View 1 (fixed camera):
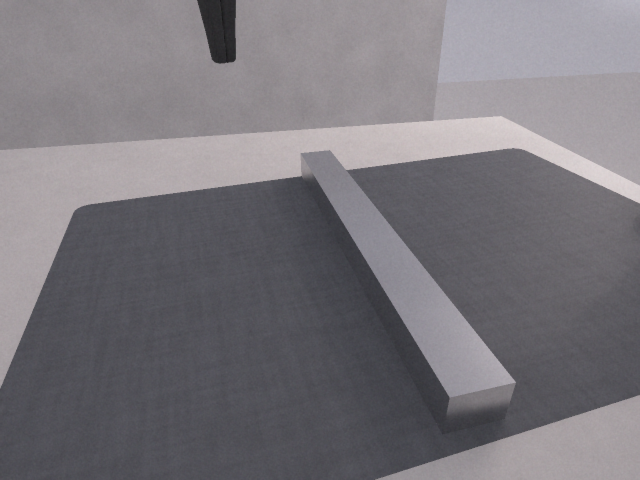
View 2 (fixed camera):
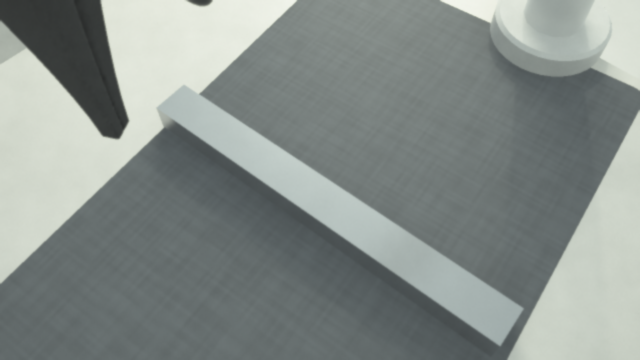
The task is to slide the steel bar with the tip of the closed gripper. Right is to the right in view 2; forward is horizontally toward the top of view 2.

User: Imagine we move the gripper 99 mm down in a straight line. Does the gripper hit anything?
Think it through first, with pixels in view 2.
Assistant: Path of the gripper's tip: (116, 129) to (162, 222)
Height above the table: 109 mm to 10 mm
Nothing is in the way.
Answer: No.
